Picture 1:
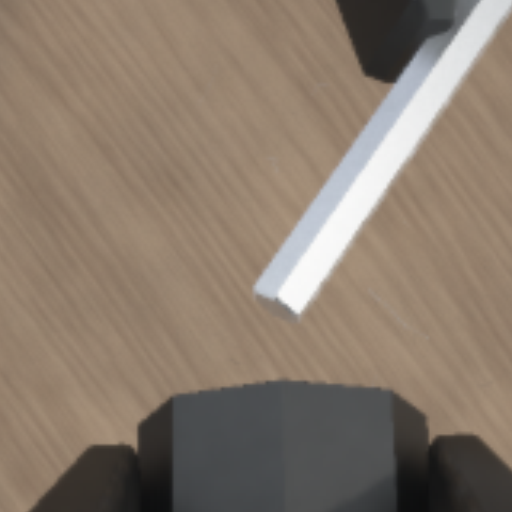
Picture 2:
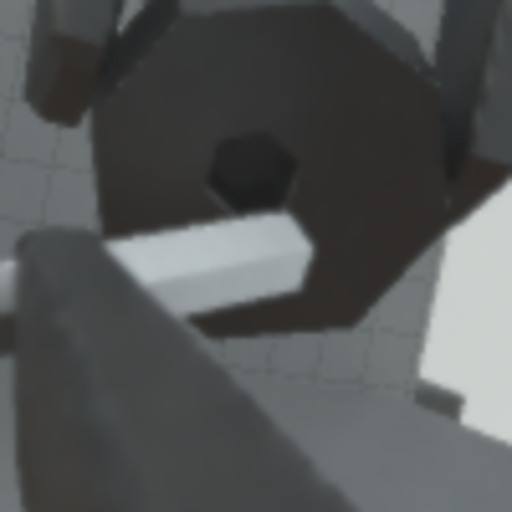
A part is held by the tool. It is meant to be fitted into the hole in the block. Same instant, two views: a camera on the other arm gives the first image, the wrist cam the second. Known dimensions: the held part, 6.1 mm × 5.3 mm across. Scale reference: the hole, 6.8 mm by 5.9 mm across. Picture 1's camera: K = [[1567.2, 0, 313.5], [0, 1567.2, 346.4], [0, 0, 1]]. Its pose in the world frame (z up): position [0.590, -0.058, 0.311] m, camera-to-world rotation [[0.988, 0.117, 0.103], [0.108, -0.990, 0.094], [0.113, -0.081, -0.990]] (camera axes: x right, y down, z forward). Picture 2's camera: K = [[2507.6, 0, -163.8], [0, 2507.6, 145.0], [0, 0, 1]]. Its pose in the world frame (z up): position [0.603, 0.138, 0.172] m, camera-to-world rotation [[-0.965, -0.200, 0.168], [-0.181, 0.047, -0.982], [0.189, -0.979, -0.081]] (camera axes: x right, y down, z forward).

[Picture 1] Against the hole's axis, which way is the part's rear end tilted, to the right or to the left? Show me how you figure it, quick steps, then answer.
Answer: Tip at (274, 308)
30 mm back along its center line: (432, 79)
If it were straight, that would be at (267, 38)
The difference has a component of 163.0 px to the right
At about 9.55 px/mm, that's 163.0 / 9.55 = 17.1 mm
Its rear end leans asin(17.1 / 30) = 35° that way, so its tip points to the left
Answer: Right
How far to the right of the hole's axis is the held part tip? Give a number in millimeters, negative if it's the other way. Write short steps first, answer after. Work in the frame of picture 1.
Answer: Tip at (274, 308), hole at (293, 421)
Gap along the axis ≈ 12.0 mm
Pushed straight in, it lands at (277, 425)
Its miss has a component of 16.3 px to the left
Scale that way ≈ 10.35 px/mm
Offset = 16.3 / 10.35 = 1.6 mm
Answer: -1.6
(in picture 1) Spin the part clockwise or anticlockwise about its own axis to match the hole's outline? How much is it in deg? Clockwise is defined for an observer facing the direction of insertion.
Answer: Clockwise, 1°
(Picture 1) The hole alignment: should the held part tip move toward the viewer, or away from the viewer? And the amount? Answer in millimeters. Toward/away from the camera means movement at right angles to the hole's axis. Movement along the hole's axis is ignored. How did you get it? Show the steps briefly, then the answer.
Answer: Picture 1: tip at (274, 308), hole at (293, 421)
Picture 2: tip at (276, 252), hole at (252, 177)
Let g be the gap along the axis, d the offset away from picture 1's camera, and s the offset to the right in picture 1
s ≈ -1.6 mm
In picture 1 it looks 11.3 mm out along the axis: 0.97 g - 0.26 d = 11.3
In picture 2 it looks 5.5 mm out along the axis: 0.3 g + 0.85 d - 0.43 s = 5.5
Solving: g = 12.0 mm, d = 1.4 mm
Answer: Toward, 1.4 mm
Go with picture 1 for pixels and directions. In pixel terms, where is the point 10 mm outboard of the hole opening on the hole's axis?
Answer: (290, 322)
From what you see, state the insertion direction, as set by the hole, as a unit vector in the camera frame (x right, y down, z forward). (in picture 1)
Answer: [0.03, 0.95, -0.30]
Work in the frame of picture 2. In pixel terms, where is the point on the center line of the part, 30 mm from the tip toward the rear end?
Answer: (30, 303)
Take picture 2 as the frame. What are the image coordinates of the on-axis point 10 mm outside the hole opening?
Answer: (259, 219)
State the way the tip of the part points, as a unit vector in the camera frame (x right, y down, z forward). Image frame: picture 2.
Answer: [0.63, -0.07, 0.77]
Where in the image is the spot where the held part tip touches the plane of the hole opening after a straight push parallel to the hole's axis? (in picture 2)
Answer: (267, 199)
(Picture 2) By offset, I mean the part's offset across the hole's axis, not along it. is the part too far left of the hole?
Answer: no
